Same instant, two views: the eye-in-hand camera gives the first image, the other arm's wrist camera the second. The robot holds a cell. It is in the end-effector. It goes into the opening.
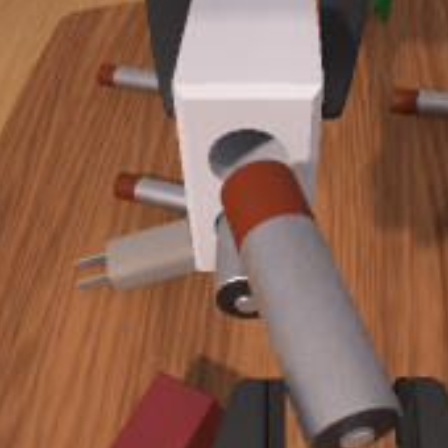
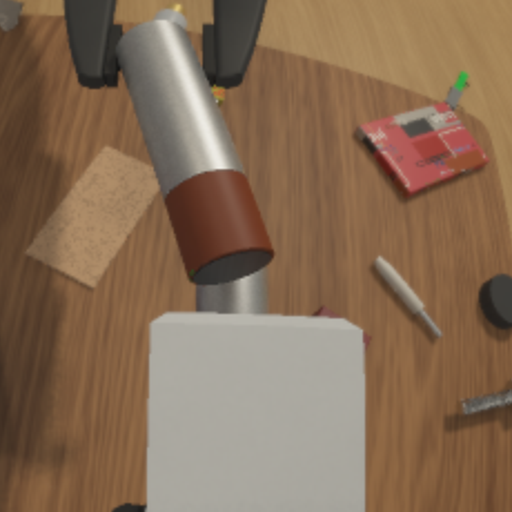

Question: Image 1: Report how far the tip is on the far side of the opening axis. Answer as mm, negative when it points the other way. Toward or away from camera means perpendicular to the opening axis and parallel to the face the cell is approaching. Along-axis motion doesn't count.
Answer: -3.0
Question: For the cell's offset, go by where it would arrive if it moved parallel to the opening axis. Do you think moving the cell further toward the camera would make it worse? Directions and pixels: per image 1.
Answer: Yes
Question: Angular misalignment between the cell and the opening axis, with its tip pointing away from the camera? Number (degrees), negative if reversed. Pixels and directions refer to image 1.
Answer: +1
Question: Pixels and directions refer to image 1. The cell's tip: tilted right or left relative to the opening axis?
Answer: Left
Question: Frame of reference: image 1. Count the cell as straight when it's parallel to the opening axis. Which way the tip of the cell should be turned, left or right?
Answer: It should be turned to the right.
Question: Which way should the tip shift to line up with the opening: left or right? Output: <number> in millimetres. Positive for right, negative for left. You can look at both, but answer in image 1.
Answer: -2.0
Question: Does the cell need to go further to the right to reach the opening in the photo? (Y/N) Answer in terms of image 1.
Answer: N
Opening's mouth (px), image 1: (248, 160)
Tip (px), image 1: (257, 188)
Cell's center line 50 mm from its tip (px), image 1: (356, 434)
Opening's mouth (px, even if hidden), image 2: (244, 340)
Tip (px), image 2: (232, 269)
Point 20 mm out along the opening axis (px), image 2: (242, 225)
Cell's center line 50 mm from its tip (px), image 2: (151, 44)
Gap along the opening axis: 10.9 mm
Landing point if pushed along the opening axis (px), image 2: (232, 336)
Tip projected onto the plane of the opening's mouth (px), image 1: (259, 149)
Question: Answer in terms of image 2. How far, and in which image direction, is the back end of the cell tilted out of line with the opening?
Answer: 17° to the left
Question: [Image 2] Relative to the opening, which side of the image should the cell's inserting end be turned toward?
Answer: Left
